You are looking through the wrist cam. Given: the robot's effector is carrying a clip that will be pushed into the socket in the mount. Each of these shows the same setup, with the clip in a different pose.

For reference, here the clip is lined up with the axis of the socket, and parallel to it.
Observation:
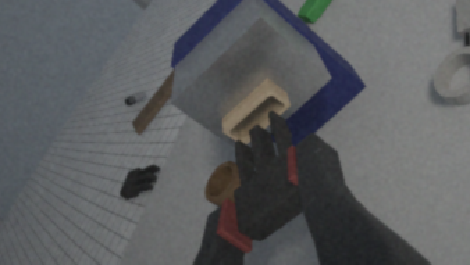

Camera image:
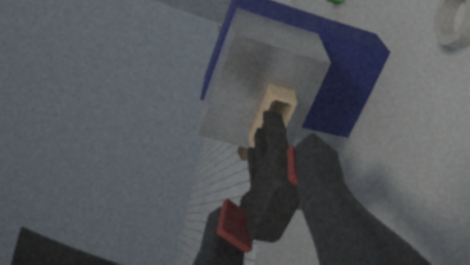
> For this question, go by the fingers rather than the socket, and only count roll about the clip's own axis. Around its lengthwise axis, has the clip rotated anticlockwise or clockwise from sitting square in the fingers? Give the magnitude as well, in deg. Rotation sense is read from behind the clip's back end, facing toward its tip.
Anticlockwise, 25°
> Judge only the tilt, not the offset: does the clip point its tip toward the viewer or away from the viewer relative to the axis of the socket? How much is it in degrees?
0°
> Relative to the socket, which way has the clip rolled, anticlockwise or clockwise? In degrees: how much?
0°
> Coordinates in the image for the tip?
(264, 133)
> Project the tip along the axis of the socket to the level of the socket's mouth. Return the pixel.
(262, 115)
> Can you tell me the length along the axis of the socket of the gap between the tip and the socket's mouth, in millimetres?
11.3 mm

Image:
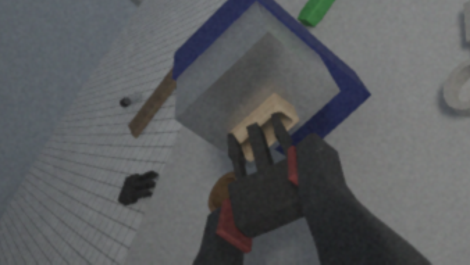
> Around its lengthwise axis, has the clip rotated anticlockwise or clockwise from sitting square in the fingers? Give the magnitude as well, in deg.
Clockwise, 20°
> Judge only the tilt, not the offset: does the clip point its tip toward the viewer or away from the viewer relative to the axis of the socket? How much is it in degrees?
Toward, 2°
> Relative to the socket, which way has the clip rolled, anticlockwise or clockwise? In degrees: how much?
Clockwise, 20°
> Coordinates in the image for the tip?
(255, 129)
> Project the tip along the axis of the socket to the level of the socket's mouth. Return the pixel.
(255, 128)
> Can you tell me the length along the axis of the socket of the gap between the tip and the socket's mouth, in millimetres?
0.4 mm

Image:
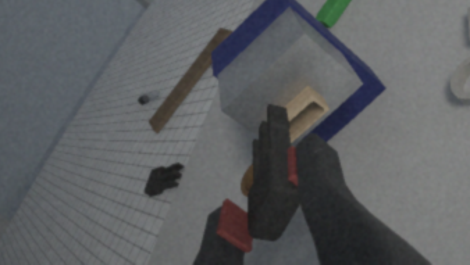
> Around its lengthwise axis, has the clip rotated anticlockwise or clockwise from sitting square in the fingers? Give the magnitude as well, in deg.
Anticlockwise, 27°
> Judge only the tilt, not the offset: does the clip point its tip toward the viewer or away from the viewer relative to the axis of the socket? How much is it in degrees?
Toward, 1°
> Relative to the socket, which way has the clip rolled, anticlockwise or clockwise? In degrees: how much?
Anticlockwise, 27°
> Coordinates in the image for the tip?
(269, 125)
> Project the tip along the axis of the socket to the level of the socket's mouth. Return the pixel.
(260, 94)
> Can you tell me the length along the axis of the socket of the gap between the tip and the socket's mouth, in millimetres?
20.2 mm

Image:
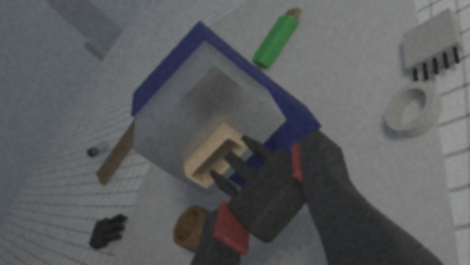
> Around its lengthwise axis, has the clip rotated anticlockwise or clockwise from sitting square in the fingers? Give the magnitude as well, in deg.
Clockwise, 7°
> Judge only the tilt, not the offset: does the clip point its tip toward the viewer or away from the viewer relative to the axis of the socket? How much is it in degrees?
Away, 10°
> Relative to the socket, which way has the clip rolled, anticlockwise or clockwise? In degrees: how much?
Clockwise, 7°
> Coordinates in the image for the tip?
(232, 158)
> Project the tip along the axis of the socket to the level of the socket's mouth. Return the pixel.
(227, 145)
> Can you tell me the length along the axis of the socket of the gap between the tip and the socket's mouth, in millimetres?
9.2 mm
